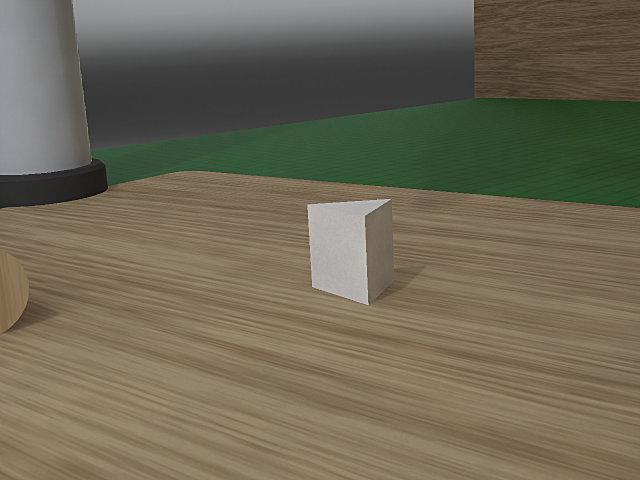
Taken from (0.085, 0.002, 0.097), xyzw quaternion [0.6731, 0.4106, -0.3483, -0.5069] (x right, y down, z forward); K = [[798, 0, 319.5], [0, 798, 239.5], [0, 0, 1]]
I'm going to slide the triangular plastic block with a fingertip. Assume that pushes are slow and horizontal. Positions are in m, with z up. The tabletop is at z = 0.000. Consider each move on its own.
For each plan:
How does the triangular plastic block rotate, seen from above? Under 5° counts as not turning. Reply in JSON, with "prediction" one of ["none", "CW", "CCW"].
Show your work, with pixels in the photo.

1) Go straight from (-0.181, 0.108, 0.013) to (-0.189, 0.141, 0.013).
Center of mass: (356, 248)
Path: (289, 273) to (356, 254)
Looking along the push, its line passes 0.005 m left of the center of mass.
Pushing on the left turns it clockwise.
Answer: {"prediction": "CW"}

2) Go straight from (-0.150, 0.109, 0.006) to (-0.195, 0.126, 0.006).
Center of mass: (356, 248)
Path: (328, 314) to (317, 275)
Looking along the push, its line passes 0.015 m left of the center of mass.
Pushing on the left turns it clockwise.
Answer: {"prediction": "CW"}

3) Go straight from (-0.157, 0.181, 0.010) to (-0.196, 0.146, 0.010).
Center of mass: (356, 248)
Path: (489, 262) to (362, 255)
Looking along the push, its line passes 0.015 m right of the center of mass.
Pushing on the right turns it counterclockwise.
Answer: {"prediction": "CCW"}

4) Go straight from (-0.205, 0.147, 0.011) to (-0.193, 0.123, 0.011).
Center of mass: (356, 248)
Path: (353, 249) to (313, 265)
Looking along the push, its line passes 0.015 m right of the center of mass.
Pushing on the right turns it counterclockwise.
Answer: {"prediction": "CCW"}

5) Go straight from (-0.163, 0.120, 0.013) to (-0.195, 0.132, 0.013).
Center of mass: (356, 248)
Path: (339, 278) to (330, 254)
Looking along the push, its line passes 0.009 m left of the center of mass.
Pushing on the left turns it clockwise.
Answer: {"prediction": "CW"}

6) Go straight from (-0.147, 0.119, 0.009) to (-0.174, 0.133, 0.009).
Center of mass: (356, 248)
Path: (360, 303) to (357, 276)
The line of the push goes through the center of mass.
The fingertip meets that side 48° from head-on, so it slides along it, and the force ends up right of the center of mass.
That turns it counterclockwise.
Answer: {"prediction": "CCW"}
